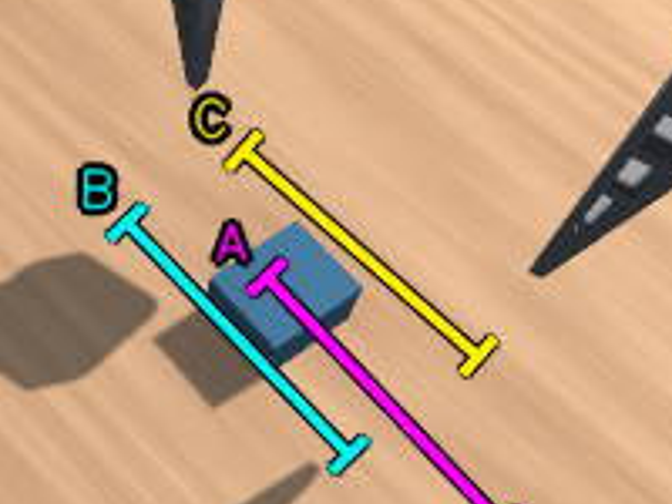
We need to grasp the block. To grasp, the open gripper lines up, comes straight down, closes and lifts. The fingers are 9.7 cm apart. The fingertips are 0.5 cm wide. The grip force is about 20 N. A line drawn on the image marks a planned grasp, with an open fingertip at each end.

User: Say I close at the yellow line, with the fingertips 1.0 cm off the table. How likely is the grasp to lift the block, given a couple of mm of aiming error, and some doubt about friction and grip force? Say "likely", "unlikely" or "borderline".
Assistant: unlikely
